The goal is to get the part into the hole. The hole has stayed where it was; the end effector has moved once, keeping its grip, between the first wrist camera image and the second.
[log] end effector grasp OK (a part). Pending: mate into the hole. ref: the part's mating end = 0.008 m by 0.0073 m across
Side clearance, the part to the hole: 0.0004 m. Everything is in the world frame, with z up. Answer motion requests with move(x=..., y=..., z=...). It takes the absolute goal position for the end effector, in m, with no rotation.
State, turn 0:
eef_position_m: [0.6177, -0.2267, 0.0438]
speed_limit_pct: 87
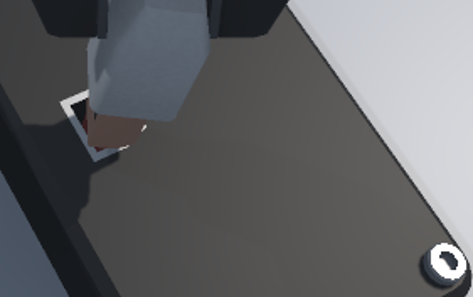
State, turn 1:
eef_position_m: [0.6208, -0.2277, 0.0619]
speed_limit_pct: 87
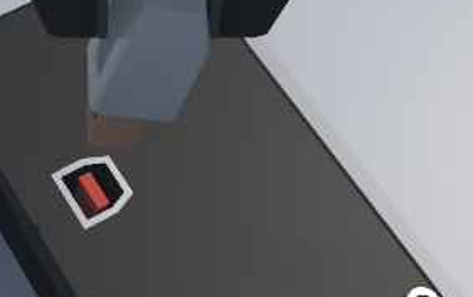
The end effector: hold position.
move(x=0.6208, y=-0.2277, z=0.0619)
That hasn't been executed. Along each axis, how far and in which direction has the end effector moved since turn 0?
[0.0031, -0.0010, 0.0181]
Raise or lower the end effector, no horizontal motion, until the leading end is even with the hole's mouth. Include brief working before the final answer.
Now at [0.6208, -0.2277, 0.0619]
Move by [0.0000, 0.0000, -0.0209]
x: 0.6208 + 0.0000 = 0.6208
y: -0.2277 + 0.0000 = -0.2277
z: 0.0619 - 0.0209 = 0.0410
Answer: move(x=0.6208, y=-0.2277, z=0.0410)
